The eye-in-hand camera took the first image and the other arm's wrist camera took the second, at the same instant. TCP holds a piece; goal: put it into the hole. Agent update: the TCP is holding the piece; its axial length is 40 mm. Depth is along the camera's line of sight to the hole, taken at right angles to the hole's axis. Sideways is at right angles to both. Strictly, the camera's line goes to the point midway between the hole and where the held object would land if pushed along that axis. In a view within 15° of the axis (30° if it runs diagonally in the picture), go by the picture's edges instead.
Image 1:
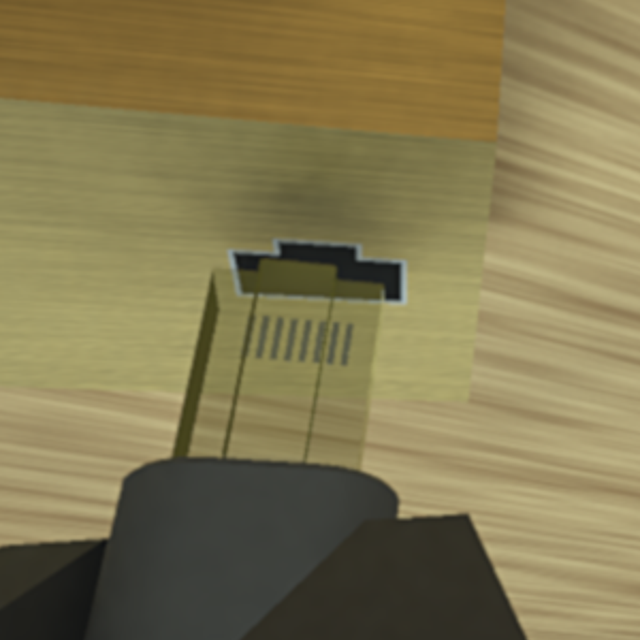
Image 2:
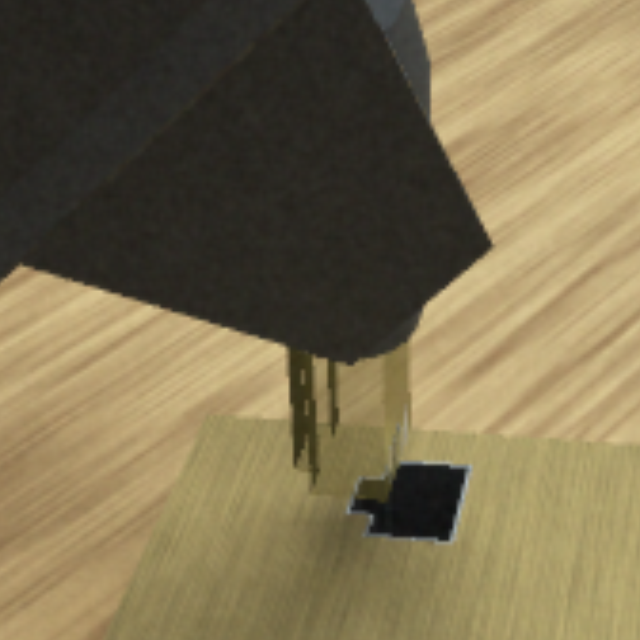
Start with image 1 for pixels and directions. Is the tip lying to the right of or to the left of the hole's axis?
Left
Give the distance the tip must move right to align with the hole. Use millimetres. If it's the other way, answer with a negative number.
1.2
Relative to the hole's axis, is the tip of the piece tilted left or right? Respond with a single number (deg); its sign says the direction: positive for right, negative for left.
2
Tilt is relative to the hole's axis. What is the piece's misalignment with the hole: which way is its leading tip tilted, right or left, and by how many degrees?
Right, 2 degrees
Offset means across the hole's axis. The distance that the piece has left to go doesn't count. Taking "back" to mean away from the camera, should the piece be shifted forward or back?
back
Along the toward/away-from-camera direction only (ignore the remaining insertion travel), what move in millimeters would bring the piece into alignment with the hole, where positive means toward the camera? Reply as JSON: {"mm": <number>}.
{"mm": -4.9}
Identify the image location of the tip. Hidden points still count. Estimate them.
x=301, y=294
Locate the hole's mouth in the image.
x=321, y=277
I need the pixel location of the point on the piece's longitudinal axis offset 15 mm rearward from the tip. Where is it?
x=266, y=486
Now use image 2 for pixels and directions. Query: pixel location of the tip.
x=362, y=461
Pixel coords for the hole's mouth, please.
x=419, y=500
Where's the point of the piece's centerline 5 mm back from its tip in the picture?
x=360, y=412
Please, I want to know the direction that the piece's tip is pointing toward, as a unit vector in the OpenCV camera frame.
[0.04, 0.76, 0.65]
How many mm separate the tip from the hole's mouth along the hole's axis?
4.0 mm
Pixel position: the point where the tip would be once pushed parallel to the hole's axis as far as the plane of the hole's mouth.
x=363, y=500
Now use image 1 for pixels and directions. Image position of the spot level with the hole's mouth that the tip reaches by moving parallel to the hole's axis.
x=308, y=247
